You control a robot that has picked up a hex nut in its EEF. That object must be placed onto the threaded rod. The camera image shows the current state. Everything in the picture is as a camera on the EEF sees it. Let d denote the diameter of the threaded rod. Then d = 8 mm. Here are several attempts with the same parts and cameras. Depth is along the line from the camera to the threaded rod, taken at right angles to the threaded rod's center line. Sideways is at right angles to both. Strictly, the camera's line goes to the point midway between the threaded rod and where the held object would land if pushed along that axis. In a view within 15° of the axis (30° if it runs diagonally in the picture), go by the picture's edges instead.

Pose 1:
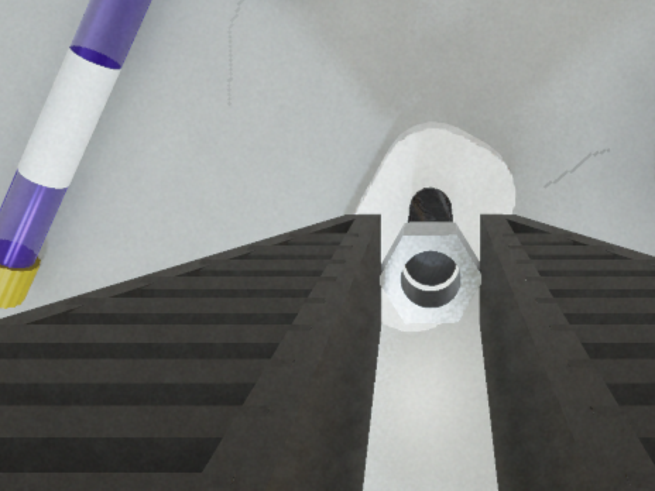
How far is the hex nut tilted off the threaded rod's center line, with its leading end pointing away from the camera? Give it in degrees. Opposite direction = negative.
0
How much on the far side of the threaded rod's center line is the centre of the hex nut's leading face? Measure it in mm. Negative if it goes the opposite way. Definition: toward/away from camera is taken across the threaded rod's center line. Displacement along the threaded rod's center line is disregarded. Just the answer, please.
0.2
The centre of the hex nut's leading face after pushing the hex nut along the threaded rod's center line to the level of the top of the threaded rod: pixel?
(430, 263)

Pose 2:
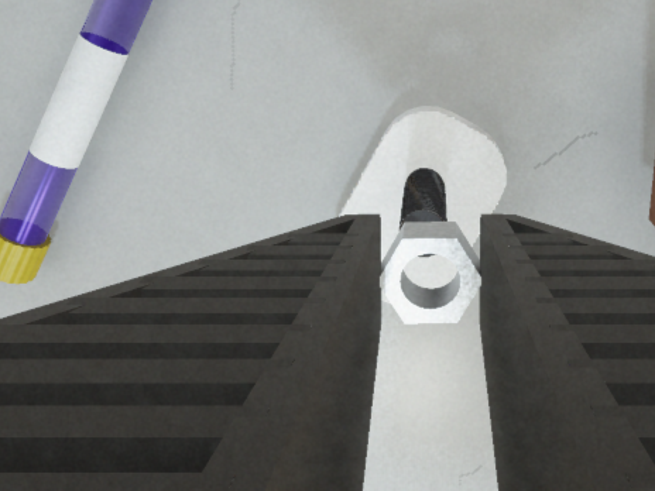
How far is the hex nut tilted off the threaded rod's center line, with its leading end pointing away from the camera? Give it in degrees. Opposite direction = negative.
-4
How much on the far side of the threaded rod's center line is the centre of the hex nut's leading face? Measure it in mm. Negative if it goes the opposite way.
2.0
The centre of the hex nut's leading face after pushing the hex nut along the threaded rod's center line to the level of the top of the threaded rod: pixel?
(430, 246)

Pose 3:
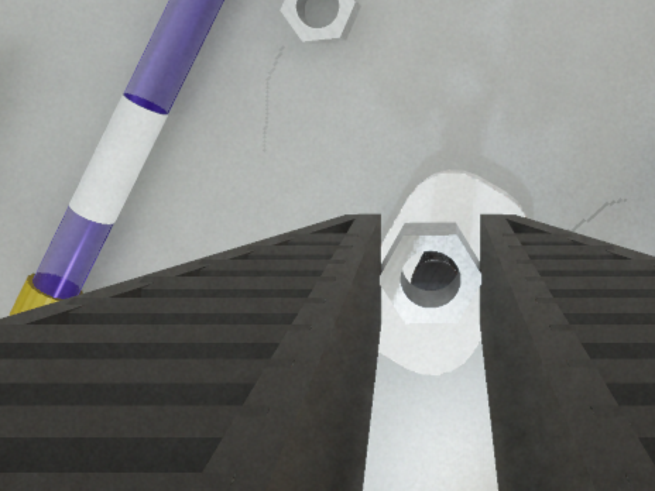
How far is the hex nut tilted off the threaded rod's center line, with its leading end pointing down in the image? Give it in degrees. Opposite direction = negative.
-8
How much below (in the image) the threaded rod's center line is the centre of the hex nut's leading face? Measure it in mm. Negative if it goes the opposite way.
-4.2
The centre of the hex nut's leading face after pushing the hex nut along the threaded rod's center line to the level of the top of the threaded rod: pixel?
(433, 257)

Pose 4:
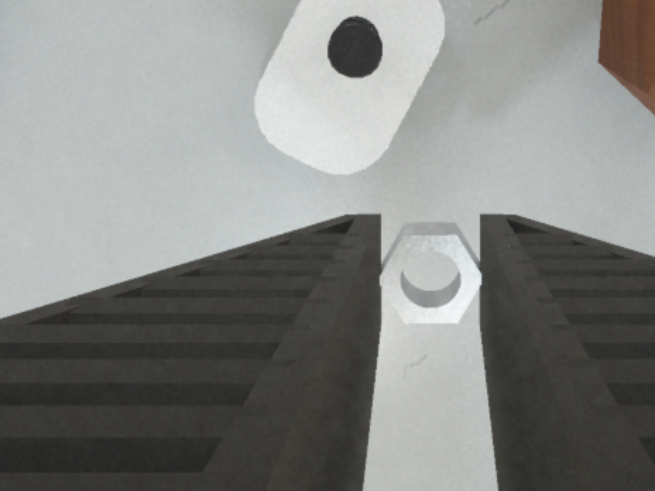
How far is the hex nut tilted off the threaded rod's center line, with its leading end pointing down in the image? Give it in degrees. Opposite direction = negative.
0
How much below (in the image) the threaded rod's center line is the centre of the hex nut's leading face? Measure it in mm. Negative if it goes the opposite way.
31.2
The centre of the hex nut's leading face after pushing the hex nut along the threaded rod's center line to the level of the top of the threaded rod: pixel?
(430, 261)

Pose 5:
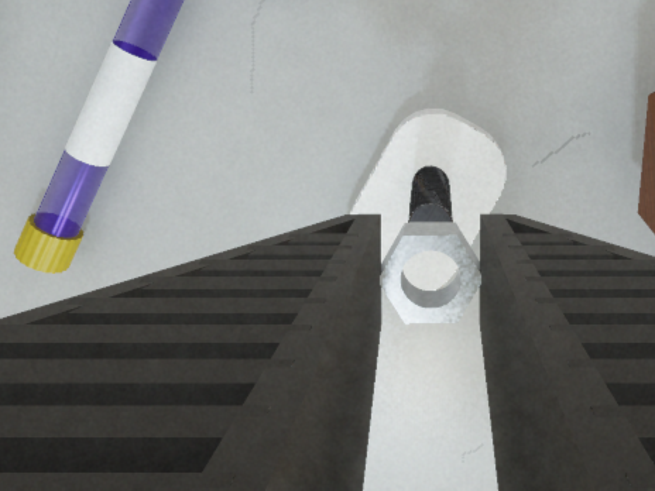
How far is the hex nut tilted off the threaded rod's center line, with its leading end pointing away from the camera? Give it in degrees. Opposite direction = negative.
0
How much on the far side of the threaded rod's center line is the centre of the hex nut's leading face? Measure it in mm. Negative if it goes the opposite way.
0.0
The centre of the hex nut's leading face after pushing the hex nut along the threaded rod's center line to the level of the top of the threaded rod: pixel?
(430, 225)

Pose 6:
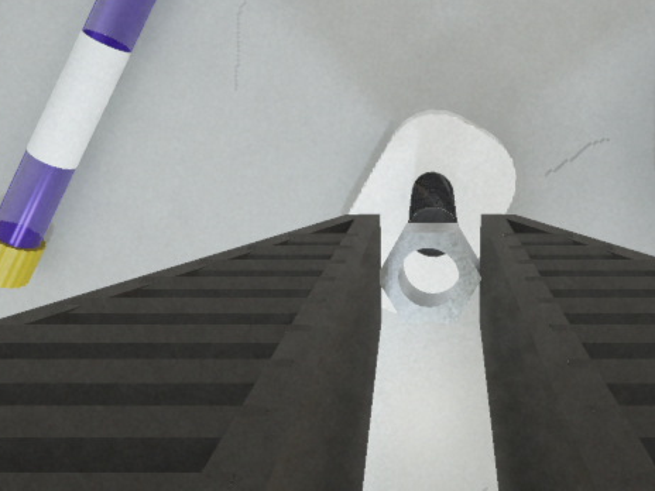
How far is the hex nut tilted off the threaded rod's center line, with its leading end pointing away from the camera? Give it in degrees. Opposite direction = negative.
2
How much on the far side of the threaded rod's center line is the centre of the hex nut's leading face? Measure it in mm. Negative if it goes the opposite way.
4.2
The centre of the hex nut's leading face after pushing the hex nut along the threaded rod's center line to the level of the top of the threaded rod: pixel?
(432, 259)

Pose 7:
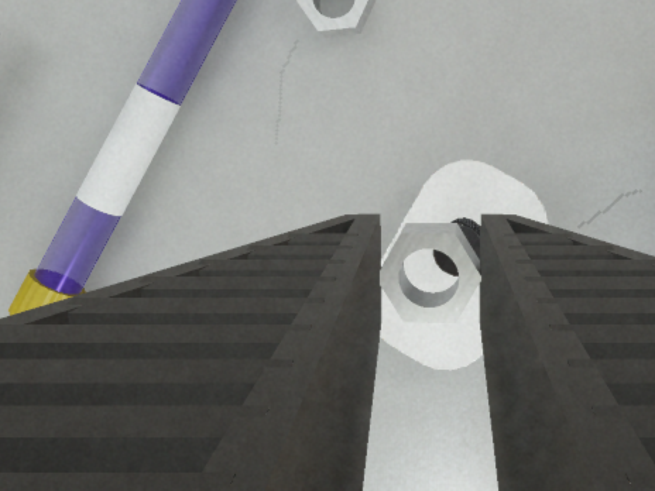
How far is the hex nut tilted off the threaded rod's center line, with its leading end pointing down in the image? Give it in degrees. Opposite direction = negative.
-11
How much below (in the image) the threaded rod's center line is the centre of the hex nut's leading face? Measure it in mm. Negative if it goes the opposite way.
1.9
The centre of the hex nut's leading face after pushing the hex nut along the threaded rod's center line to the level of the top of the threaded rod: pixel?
(433, 263)

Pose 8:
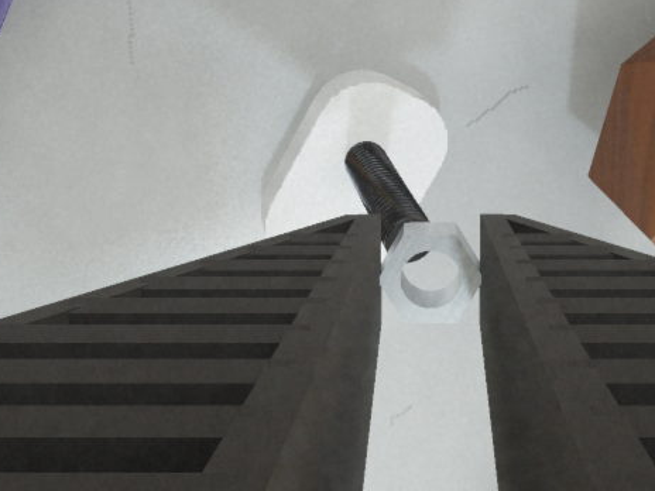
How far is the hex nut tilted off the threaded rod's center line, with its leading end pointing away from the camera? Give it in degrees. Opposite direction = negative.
18
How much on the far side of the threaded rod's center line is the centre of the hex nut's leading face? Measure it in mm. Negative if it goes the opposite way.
3.6
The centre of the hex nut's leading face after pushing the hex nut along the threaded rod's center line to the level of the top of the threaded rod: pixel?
(426, 255)
